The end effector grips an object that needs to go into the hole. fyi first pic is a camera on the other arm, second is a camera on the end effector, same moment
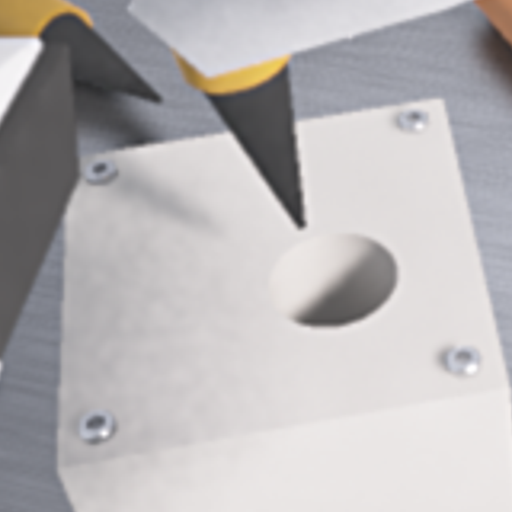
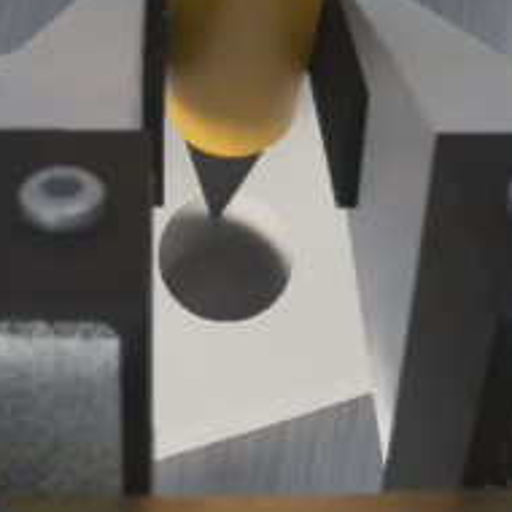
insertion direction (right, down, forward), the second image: [-0.06, 0.41, 0.91]

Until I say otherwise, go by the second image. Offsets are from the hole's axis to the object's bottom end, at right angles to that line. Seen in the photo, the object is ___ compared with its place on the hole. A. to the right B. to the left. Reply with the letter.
B
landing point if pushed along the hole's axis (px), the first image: (314, 288)
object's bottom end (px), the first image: (301, 226)
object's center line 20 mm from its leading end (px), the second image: (224, 142)
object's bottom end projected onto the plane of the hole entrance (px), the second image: (211, 240)

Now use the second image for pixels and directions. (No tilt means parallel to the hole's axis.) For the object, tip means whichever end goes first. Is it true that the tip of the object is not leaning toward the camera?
No

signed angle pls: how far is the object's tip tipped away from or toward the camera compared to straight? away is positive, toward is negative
-7°
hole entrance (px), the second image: (225, 256)
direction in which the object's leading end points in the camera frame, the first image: [0.18, 0.73, 0.66]
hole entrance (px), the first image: (333, 279)
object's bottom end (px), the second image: (215, 212)

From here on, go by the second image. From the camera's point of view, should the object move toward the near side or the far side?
Toward the near side.
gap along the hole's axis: 13 mm
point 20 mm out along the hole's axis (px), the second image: (234, 214)
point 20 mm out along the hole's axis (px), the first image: (313, 181)

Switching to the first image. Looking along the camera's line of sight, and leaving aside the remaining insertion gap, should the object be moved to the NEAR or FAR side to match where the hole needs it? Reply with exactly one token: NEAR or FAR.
FAR

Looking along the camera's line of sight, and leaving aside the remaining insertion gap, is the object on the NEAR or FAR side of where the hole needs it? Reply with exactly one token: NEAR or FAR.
NEAR
